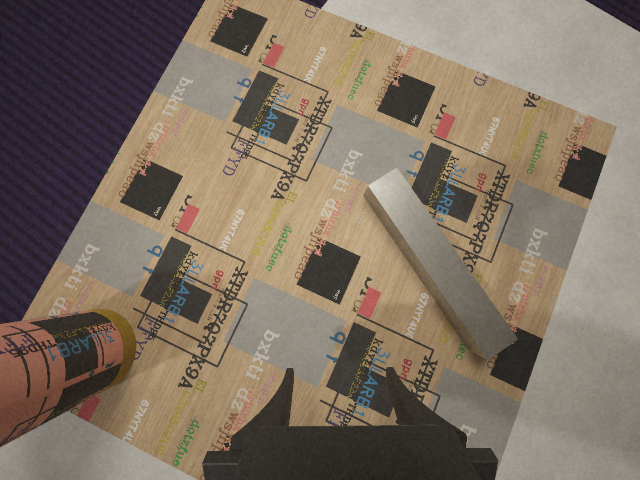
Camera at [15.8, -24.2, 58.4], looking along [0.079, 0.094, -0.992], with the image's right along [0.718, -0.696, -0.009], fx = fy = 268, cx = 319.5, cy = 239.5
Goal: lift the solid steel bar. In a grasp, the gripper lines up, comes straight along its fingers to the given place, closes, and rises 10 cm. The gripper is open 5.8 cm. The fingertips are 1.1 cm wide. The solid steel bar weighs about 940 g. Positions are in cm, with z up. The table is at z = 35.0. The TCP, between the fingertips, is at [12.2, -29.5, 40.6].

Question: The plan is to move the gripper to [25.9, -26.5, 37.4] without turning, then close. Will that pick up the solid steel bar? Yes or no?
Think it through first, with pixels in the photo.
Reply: Open fingertips: [397, 205] and [470, 204]
Their height above the table: 2.4 cm
Way in: a finger hits the solid steel bar at [397, 211].
Answer: No

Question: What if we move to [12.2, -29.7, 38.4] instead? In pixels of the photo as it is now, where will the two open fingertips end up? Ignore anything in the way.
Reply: [299, 365] and [381, 364]
